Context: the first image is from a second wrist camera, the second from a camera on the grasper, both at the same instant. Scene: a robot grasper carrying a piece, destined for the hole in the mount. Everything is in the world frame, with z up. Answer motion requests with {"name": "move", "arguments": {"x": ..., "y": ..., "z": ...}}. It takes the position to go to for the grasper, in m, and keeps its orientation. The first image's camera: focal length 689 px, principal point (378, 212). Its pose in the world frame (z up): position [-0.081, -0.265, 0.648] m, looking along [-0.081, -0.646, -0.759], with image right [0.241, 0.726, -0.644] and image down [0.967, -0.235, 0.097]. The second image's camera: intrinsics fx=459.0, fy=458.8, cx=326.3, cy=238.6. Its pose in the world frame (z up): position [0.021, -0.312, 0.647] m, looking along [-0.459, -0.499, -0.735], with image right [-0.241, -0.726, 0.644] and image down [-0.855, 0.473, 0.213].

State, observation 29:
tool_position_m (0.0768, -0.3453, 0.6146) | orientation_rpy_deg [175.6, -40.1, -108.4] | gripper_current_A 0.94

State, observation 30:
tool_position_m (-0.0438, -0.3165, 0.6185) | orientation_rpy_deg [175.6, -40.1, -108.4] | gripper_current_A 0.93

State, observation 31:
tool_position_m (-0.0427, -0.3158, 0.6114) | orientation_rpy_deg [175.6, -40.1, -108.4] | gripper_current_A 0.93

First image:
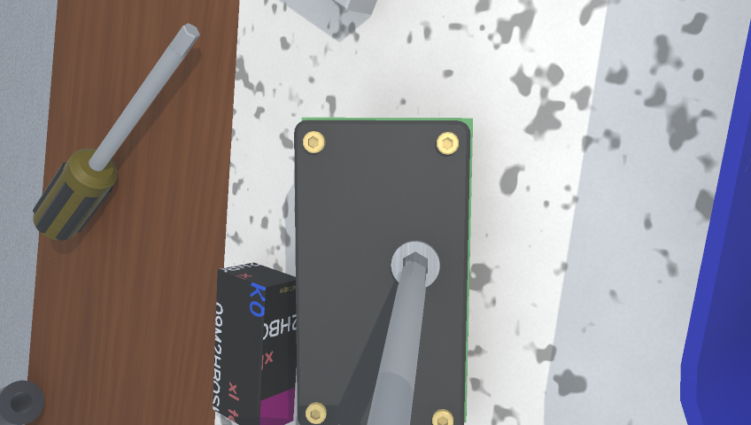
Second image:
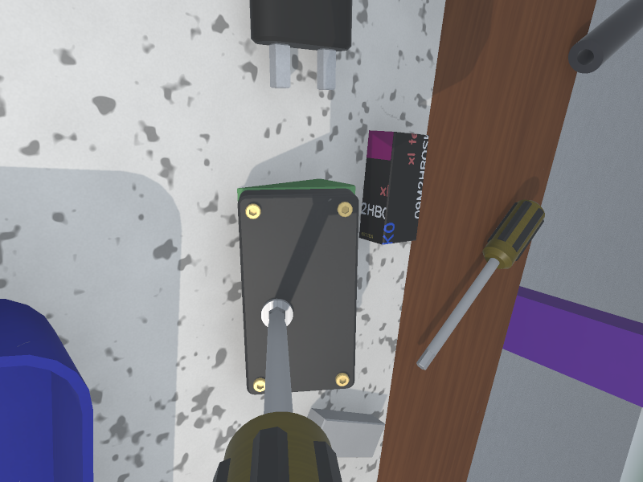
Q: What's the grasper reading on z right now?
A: 0.6114 m
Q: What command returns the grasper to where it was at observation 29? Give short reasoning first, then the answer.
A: Now at (-0.0427, -0.3158, 0.6114)
Move by (0.1195, -0.0295, 0.0032)
x: -0.0427 + 0.1195 = 0.0768
y: -0.3158 - 0.0295 = -0.3453
z: 0.6114 + 0.0032 = 0.6146
Answer: {"name": "move", "arguments": {"x": 0.0768, "y": -0.3453, "z": 0.6146}}
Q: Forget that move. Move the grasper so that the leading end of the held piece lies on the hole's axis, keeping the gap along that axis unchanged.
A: {"name": "move", "arguments": {"x": -0.0436, "y": -0.3156, "z": 0.6114}}
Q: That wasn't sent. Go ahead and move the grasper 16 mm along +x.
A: {"name": "move", "arguments": {"x": -0.0267, "y": -0.3158, "z": 0.6114}}
